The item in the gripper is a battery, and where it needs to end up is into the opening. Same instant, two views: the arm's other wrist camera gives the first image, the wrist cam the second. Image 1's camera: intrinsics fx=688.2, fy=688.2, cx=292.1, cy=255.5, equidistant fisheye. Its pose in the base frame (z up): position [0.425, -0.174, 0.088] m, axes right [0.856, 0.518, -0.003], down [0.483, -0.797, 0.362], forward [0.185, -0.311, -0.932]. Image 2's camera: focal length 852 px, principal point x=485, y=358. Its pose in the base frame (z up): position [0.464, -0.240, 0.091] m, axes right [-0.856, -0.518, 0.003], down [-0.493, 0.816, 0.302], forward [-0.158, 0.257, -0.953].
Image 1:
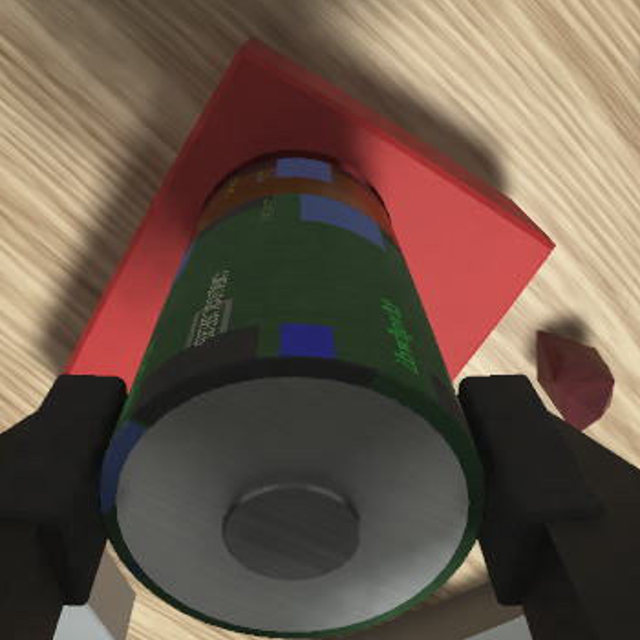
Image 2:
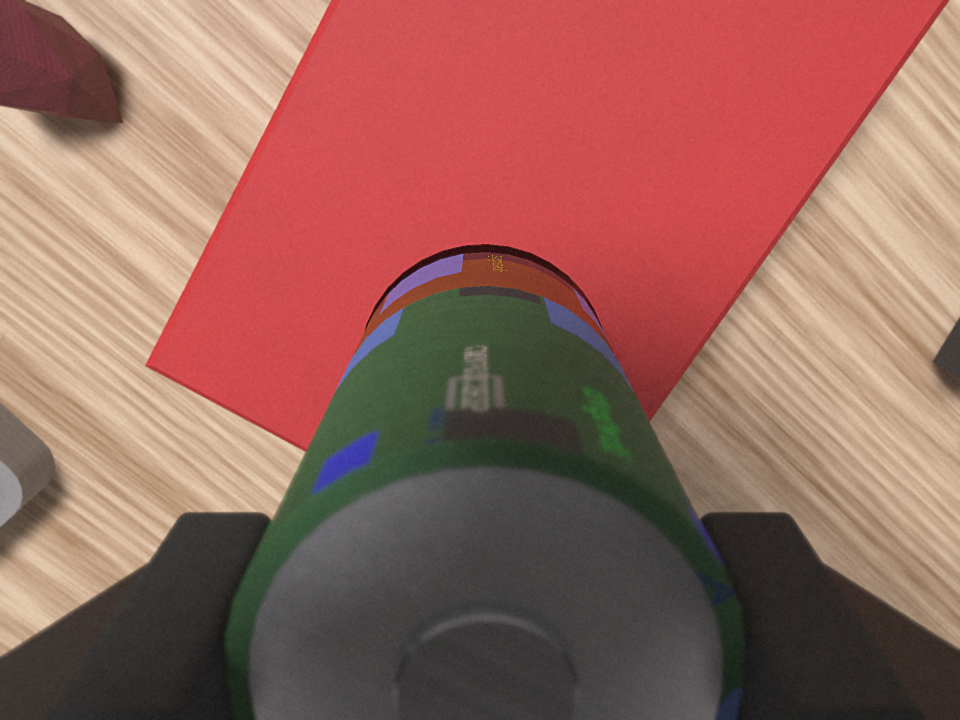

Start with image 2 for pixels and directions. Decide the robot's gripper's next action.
It's lined up and straight, so guide it straight in.
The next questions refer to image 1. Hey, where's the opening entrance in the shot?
x=294, y=247
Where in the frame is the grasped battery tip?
x=294, y=257
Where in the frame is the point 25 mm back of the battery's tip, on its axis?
x=293, y=328
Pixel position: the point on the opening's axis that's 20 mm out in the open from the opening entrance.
x=294, y=298
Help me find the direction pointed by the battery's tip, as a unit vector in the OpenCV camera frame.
[0.00, -0.37, 0.93]
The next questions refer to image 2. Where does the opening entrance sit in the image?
x=483, y=366
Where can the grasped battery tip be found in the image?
x=483, y=376
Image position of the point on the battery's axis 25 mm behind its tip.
x=484, y=453
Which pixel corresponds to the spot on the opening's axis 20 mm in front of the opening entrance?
x=483, y=421
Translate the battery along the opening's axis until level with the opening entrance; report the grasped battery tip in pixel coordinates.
x=483, y=366
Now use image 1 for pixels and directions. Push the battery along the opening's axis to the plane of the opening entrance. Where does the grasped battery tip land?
x=294, y=248
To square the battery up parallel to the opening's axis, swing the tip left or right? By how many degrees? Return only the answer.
0 degrees
